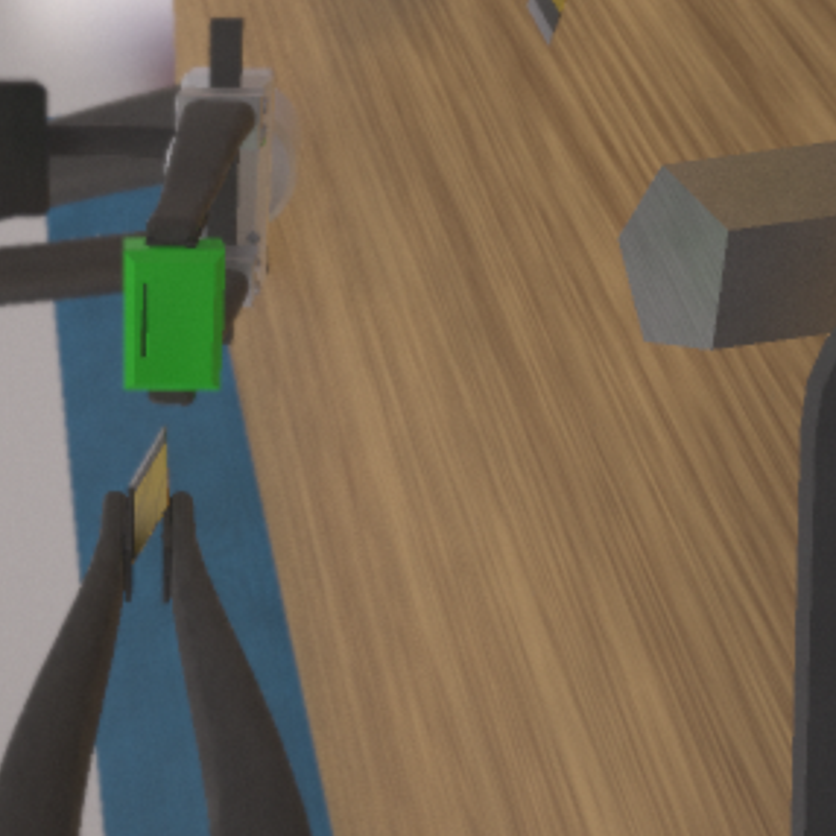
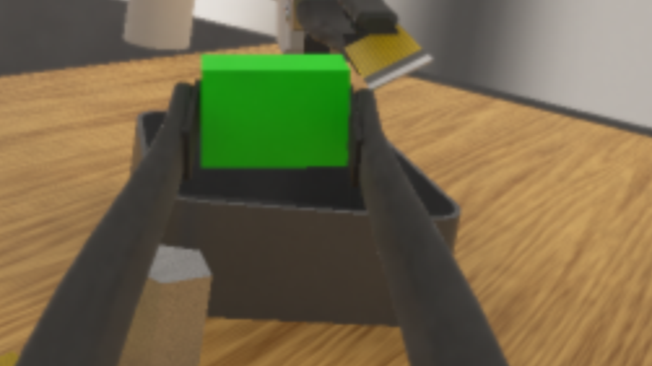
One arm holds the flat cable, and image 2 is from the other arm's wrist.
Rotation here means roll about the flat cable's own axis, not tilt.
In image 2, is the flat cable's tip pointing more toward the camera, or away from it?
Toward

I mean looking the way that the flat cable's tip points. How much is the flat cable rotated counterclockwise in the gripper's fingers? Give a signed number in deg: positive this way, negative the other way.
-28

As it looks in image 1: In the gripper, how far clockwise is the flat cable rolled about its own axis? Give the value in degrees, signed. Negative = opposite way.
28
